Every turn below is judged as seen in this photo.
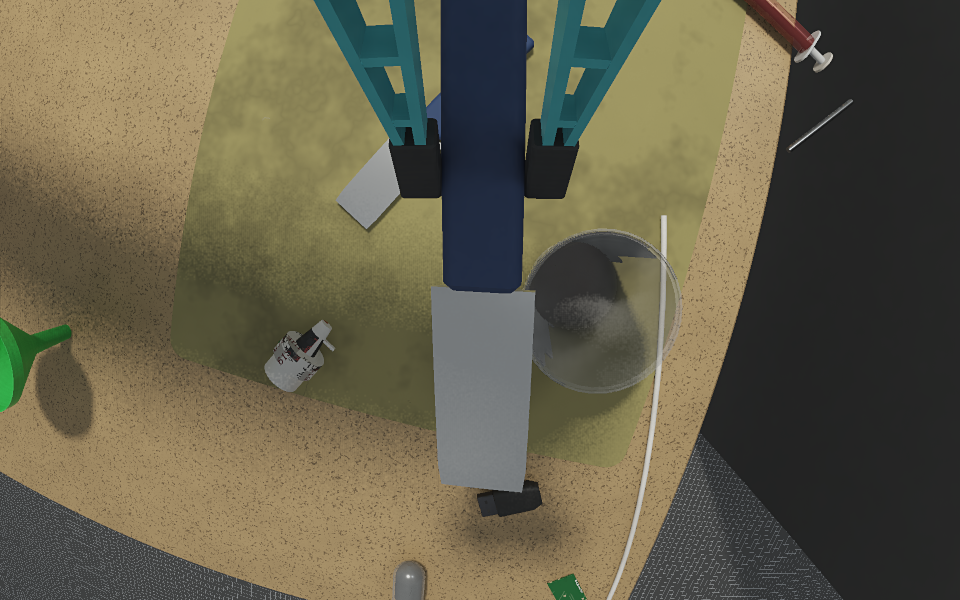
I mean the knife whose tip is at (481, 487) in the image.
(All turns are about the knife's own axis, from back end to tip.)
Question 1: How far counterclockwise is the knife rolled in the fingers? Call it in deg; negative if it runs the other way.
-9

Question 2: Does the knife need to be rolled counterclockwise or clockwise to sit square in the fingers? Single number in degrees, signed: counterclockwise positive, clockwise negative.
+9
